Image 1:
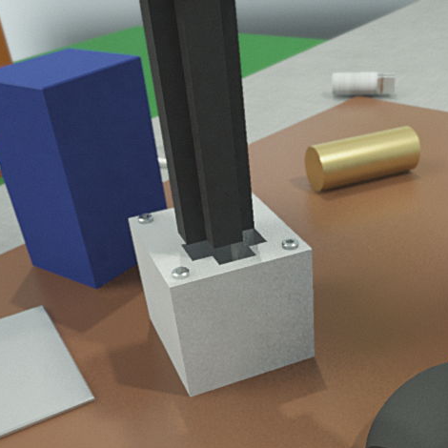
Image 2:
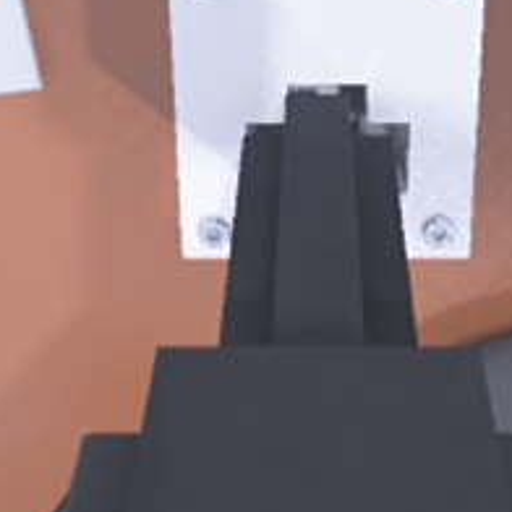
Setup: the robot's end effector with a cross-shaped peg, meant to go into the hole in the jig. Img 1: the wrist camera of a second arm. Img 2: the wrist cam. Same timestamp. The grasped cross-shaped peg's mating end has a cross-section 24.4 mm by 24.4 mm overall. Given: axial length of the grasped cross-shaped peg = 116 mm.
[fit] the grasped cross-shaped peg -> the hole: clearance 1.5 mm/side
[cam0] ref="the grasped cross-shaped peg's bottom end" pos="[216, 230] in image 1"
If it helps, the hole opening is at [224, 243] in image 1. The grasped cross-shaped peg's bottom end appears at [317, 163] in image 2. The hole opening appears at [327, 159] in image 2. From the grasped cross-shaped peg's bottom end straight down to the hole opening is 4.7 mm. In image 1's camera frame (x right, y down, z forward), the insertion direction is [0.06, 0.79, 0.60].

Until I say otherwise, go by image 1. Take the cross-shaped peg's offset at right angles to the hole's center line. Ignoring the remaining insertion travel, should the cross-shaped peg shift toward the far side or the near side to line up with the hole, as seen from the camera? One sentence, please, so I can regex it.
It should shift toward the near side.
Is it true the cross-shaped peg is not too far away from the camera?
No
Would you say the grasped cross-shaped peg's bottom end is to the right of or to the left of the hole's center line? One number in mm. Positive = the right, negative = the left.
-2.1
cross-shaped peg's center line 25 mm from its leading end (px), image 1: [207, 159]
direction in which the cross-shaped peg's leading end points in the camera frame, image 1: [0.06, 0.79, 0.60]
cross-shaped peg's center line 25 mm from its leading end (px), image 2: [317, 234]
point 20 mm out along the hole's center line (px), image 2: [328, 213]
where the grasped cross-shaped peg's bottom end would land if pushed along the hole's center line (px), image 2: [317, 151]
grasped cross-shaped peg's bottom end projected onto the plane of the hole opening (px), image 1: [217, 242]
